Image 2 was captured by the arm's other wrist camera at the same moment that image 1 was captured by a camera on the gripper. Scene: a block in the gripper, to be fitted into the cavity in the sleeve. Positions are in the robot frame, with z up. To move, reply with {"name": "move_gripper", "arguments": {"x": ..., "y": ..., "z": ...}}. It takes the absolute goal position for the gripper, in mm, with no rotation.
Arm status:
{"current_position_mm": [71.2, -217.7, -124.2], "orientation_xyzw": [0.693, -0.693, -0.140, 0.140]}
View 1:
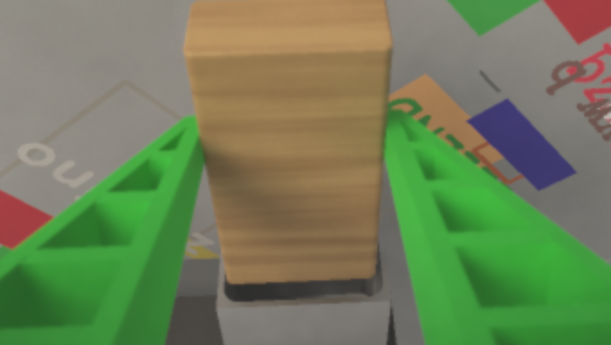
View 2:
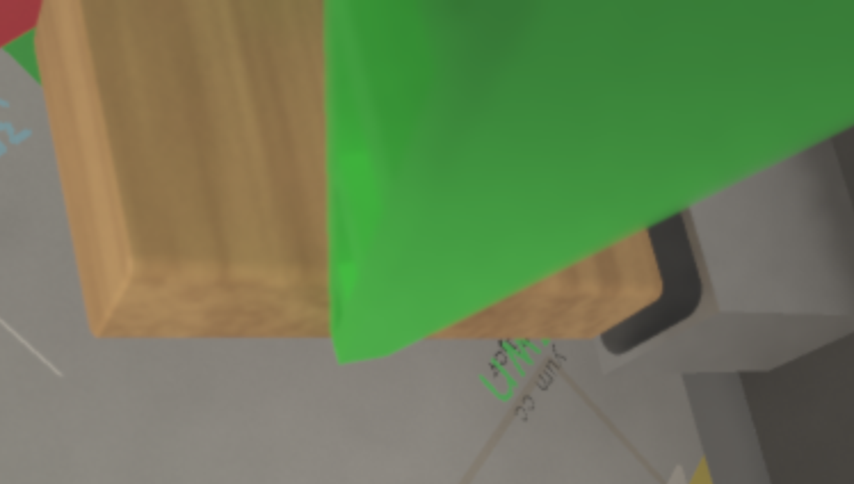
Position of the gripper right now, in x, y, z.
[71.2, -217.7, -124.2]
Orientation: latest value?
[0.693, -0.693, -0.140, 0.140]
